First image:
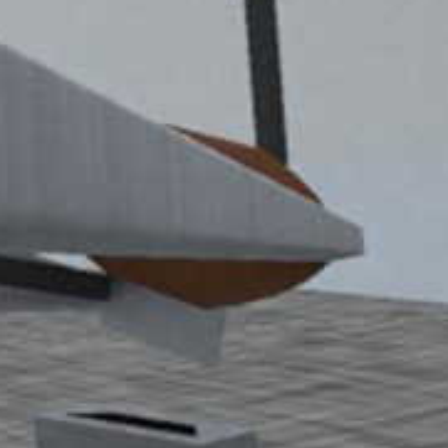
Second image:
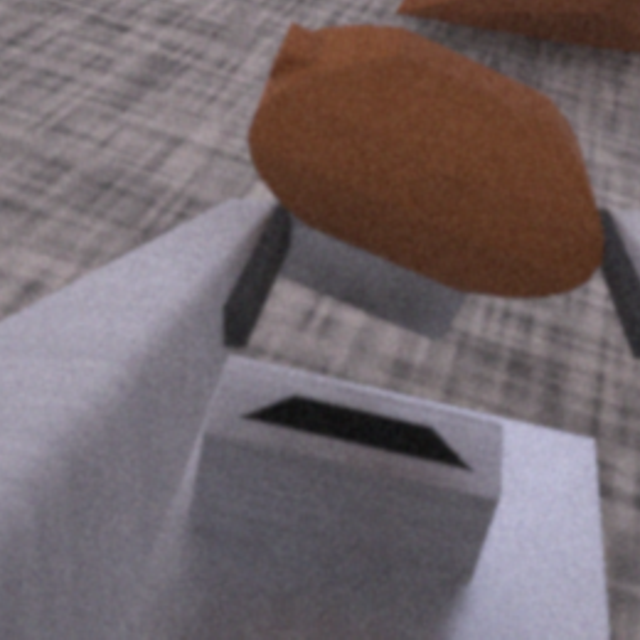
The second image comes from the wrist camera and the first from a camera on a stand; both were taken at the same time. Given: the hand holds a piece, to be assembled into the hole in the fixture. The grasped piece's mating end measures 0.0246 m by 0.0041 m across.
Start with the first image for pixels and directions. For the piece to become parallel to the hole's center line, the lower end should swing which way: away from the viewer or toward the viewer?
toward
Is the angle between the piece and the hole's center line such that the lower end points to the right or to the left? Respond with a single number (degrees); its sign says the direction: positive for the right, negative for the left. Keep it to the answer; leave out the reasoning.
-12
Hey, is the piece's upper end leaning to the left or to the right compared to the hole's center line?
right
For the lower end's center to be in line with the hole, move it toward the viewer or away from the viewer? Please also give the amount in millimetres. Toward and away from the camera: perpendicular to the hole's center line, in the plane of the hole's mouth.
toward, 11.2 mm
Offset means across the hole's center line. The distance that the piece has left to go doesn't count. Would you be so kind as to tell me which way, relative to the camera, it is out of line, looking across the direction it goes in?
Away from the camera
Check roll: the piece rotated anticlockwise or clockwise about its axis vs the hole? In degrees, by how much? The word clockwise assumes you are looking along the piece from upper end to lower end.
anticlockwise, 4°
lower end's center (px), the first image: (163, 345)
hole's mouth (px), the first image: (139, 421)
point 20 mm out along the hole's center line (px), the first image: (129, 293)
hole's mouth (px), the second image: (360, 427)
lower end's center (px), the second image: (352, 297)
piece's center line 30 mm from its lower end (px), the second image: (461, 105)
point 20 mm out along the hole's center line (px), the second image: (394, 296)
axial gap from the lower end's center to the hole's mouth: 9.8 mm
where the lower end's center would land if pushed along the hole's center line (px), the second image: (338, 357)
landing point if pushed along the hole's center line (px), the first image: (168, 405)
